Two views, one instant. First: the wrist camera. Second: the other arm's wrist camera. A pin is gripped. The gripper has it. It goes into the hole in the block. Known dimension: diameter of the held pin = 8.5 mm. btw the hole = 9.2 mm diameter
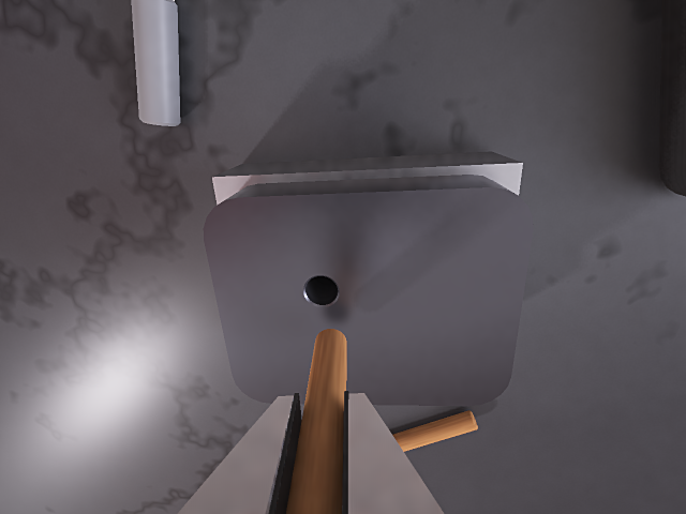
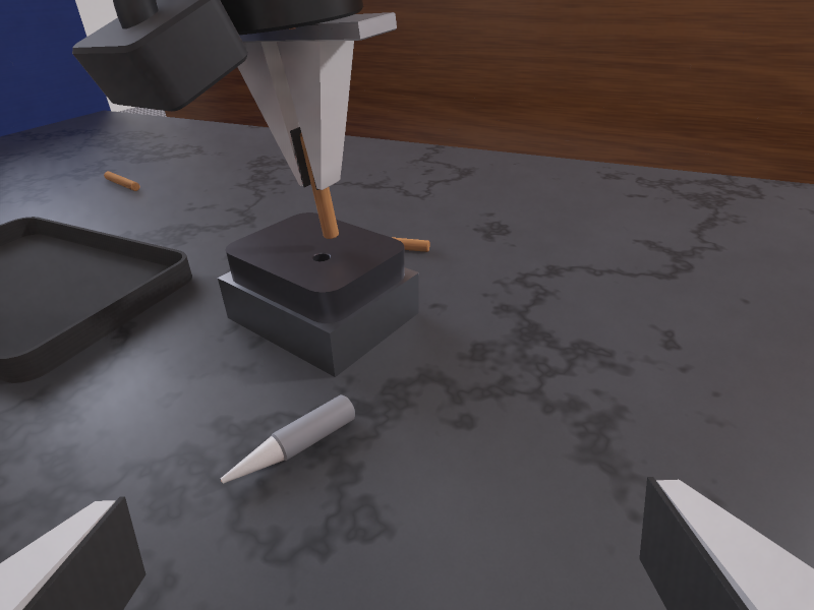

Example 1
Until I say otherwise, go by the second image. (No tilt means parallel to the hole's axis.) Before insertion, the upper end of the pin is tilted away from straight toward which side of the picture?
Left
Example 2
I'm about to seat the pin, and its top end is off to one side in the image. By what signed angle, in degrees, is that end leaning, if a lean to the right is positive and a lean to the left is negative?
-6°
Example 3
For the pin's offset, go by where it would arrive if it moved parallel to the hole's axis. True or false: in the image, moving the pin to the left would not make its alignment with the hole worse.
True
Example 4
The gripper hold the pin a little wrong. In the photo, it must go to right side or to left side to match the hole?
Left side
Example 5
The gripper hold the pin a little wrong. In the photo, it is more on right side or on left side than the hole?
Right side
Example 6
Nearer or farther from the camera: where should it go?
nearer
